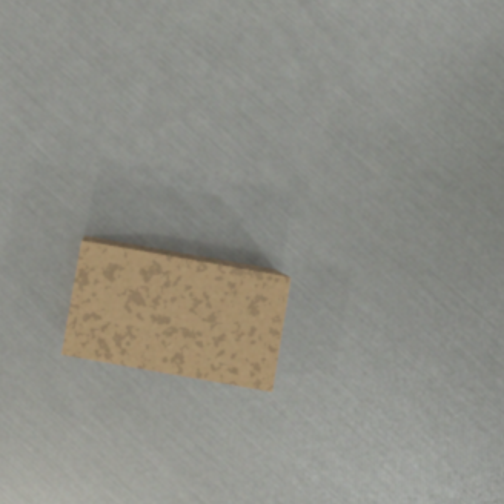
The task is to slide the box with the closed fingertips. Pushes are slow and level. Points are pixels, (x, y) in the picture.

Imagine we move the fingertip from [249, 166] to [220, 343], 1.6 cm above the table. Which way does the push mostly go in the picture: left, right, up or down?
down

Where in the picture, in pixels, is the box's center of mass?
[173, 309]

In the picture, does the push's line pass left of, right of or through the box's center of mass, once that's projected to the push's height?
Right of it

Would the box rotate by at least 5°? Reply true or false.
true
